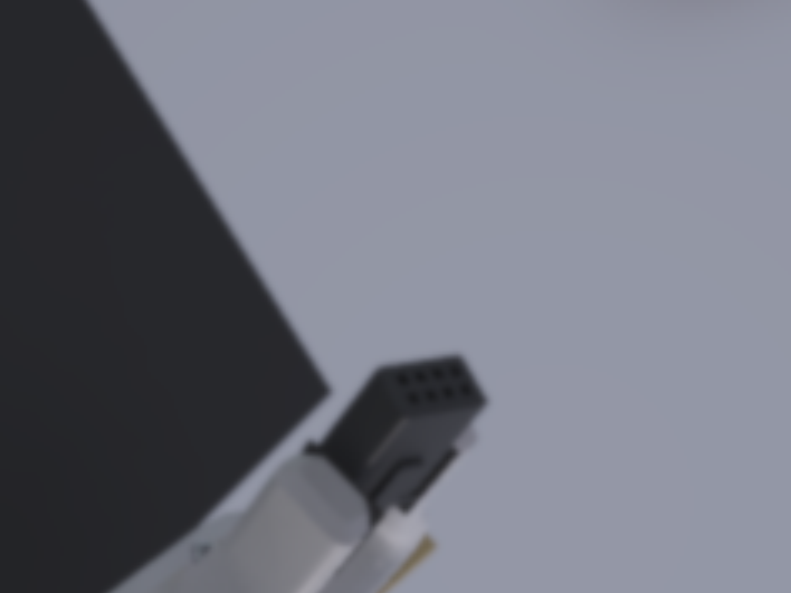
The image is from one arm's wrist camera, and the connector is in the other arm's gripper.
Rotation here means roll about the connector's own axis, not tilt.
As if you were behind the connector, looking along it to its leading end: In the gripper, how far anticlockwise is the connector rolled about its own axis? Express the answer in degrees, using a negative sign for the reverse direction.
20.8
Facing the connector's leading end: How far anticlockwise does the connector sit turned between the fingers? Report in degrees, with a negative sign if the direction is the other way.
-20.8
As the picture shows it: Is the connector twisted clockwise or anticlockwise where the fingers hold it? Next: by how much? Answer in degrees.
clockwise, 20.8°
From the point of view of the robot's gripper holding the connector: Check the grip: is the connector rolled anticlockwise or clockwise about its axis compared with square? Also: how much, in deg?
anticlockwise, 20.8°
